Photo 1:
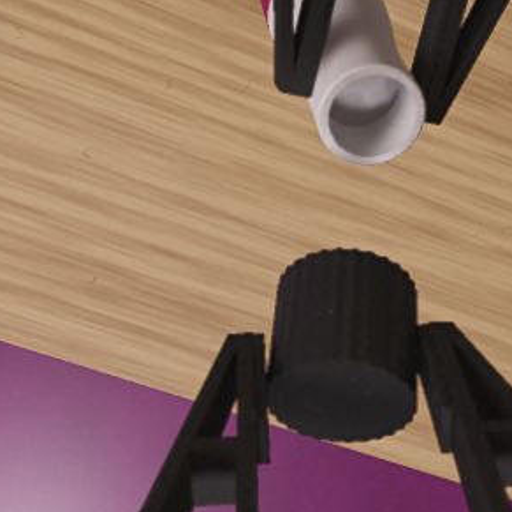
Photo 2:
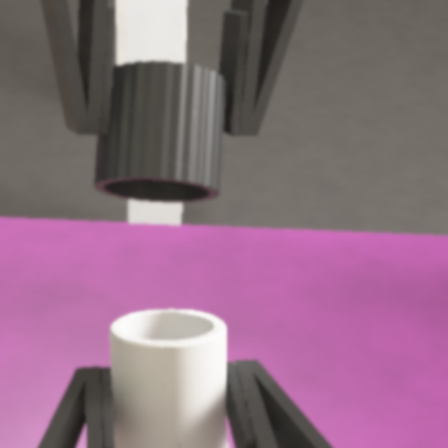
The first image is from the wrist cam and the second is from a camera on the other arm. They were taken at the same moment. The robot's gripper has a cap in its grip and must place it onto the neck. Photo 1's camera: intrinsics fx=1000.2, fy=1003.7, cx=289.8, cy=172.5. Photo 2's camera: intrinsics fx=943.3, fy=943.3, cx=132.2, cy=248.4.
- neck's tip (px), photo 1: (372, 116)
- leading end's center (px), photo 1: (347, 293)
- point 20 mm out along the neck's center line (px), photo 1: (397, 171)
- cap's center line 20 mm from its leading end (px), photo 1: (340, 401)
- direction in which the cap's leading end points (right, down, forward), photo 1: [0.09, -0.71, 0.70]
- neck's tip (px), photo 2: (167, 325)
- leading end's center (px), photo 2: (156, 191)
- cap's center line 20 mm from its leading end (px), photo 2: (163, 83)
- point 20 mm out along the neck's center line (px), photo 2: (164, 202)
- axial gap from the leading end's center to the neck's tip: 17.7 mm
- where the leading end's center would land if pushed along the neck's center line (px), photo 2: (159, 286)
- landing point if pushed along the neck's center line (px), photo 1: (330, 237)
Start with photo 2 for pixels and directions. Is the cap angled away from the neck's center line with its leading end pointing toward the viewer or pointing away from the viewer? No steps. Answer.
toward
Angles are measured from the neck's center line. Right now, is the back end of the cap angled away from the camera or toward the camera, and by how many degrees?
Away from the camera, 21 degrees
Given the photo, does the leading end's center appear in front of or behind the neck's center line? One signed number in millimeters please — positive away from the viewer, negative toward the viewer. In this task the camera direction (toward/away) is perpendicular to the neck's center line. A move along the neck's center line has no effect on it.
23.8
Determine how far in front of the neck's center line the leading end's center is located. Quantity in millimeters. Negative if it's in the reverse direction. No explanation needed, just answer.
-23.8
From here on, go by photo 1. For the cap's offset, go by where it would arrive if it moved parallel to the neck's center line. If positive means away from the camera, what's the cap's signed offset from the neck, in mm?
+19.3 mm
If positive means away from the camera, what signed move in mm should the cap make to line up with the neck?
-19.3 mm
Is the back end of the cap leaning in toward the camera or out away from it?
away
